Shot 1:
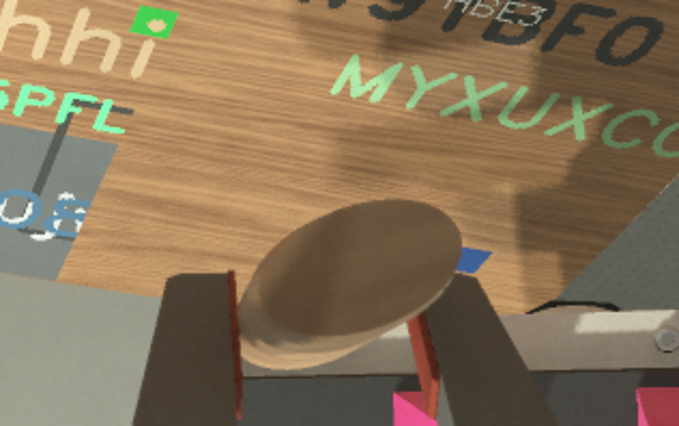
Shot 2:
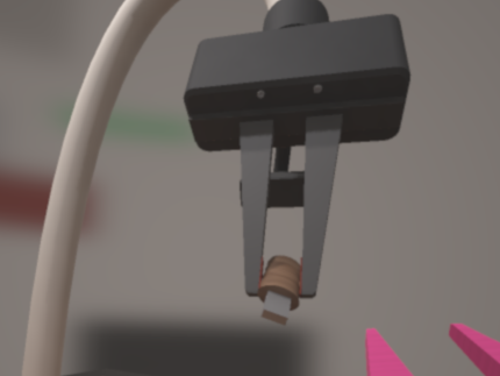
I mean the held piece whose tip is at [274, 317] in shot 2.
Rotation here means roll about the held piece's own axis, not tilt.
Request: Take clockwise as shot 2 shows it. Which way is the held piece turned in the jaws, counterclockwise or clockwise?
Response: clockwise

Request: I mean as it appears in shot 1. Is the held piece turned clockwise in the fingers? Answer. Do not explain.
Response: no

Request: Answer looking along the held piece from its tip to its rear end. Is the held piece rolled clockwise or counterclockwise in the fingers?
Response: clockwise

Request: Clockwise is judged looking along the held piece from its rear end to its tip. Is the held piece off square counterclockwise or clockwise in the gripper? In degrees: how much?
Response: 20° counterclockwise

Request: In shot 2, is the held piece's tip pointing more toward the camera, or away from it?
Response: toward
